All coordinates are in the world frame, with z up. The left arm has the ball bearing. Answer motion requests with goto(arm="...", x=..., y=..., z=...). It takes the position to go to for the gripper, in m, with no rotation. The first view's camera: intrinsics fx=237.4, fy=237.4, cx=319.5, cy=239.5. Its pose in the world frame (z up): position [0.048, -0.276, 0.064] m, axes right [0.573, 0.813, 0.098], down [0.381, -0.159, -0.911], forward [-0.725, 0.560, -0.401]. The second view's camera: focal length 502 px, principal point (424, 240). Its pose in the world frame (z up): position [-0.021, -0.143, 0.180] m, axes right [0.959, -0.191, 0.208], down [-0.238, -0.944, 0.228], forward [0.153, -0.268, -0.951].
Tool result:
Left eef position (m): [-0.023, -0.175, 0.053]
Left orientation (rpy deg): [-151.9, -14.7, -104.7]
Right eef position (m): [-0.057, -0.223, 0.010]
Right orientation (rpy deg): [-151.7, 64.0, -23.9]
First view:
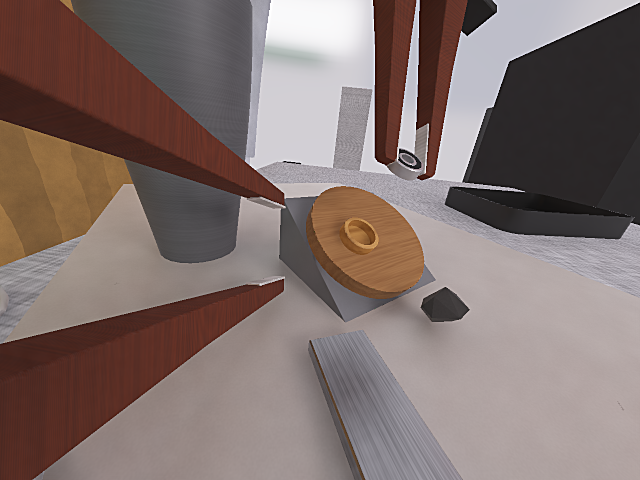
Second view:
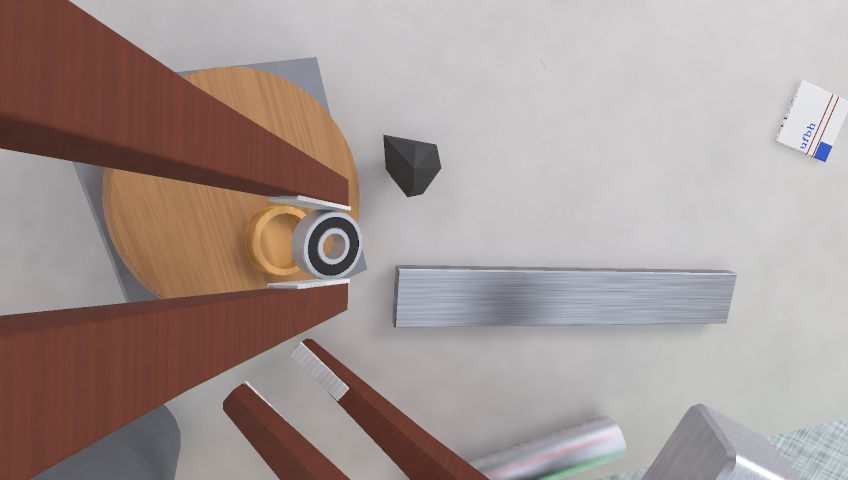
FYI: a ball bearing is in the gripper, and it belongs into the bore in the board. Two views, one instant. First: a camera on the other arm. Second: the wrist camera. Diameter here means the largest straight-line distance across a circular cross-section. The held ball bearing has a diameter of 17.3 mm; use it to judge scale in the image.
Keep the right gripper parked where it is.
goto(arm="right", x=-0.057, y=-0.223, z=0.010)
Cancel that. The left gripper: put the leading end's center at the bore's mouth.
goto(arm="left", x=-0.036, y=-0.181, z=0.015)
